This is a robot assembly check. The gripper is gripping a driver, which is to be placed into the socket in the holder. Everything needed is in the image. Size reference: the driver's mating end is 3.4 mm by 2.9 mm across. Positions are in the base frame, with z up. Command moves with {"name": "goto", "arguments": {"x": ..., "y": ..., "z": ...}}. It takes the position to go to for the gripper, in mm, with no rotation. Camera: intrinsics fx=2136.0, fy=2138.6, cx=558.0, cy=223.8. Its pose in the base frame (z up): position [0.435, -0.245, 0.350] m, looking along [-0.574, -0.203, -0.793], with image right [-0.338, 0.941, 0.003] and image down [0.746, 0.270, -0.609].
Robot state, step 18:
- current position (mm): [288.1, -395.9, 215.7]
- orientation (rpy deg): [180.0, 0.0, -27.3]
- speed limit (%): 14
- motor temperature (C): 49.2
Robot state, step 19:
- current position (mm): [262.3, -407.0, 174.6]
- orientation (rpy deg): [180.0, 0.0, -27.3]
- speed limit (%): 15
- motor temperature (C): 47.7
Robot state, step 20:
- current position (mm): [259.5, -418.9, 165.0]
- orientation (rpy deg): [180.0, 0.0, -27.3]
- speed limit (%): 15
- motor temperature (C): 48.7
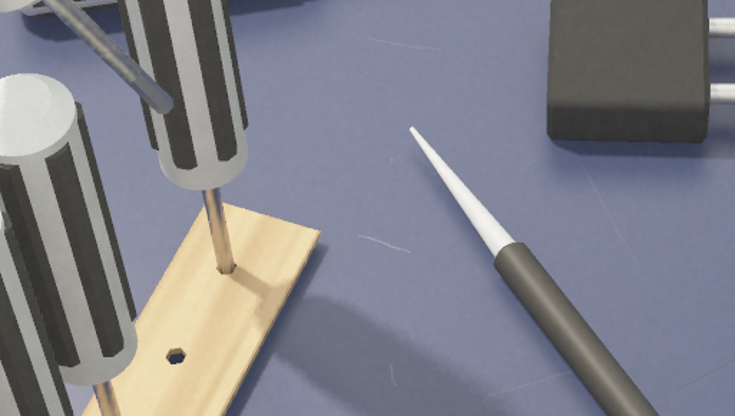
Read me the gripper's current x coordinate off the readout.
259.5 mm

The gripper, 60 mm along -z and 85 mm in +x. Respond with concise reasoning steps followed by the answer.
Now at [259.5, -418.9, 165.0]
Move by [85.0, 0.0, -60.0]
x: 259.5 + 85.0 = 344.5
y: -418.9 + 0.0 = -418.9
z: 165.0 - 60.0 = 105.0
=> {"name": "goto", "arguments": {"x": 344.5, "y": -418.9, "z": 105.0}}

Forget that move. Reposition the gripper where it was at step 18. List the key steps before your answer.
Now at [259.5, -418.9, 165.0]
Move by [28.6, 23.0, 50.7]
x: 259.5 + 28.6 = 288.1
y: -418.9 + 23.0 = -395.9
z: 165.0 + 50.7 = 215.7
=> {"name": "goto", "arguments": {"x": 288.1, "y": -395.9, "z": 215.7}}
